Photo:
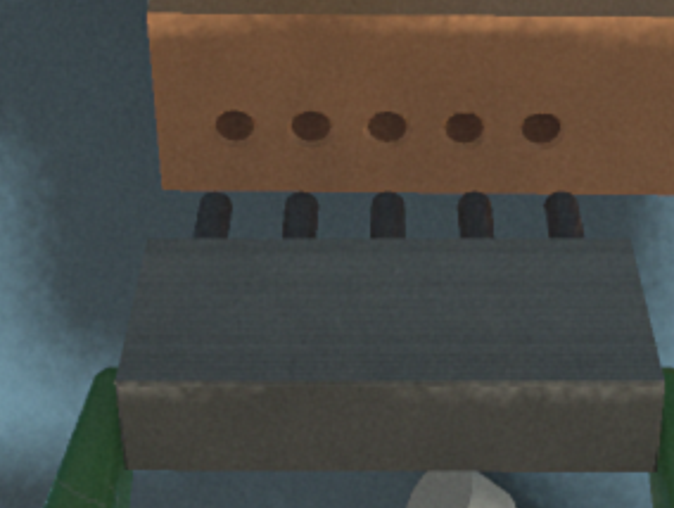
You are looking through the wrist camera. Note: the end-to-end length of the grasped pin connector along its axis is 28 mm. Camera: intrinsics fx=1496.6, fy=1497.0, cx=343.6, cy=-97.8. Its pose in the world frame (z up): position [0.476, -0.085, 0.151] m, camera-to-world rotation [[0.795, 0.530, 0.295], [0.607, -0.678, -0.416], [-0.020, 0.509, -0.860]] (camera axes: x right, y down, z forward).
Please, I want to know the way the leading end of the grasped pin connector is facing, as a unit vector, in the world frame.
[0.06, -0.08, -0.99]
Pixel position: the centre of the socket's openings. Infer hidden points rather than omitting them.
x=387, y=130
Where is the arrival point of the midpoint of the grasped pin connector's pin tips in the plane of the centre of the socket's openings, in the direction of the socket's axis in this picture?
x=387, y=91
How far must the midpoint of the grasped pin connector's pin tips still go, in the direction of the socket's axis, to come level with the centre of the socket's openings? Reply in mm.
17.1 mm
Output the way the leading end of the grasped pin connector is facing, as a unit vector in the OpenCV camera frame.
[0.02, -0.42, 0.91]
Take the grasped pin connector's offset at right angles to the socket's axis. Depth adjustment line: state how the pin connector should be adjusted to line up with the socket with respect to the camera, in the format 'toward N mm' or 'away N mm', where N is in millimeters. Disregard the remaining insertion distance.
away 5.0 mm
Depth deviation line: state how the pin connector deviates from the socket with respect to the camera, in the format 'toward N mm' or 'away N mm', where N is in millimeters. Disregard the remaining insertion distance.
toward 5.0 mm
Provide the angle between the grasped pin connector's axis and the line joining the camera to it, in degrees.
36
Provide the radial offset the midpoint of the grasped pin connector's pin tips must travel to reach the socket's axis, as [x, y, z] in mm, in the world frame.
[3.2, -3.9, 0.0]
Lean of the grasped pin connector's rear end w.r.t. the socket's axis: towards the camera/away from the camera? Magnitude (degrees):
6 deg towards
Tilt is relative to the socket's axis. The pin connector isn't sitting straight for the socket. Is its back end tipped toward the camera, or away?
Toward
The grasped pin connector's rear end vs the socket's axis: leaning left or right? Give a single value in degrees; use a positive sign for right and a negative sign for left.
0
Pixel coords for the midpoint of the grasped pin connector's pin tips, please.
x=387, y=205
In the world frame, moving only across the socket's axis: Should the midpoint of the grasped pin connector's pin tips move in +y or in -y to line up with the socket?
-y
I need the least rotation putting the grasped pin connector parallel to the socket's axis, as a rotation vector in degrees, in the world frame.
[5, 4, 0]
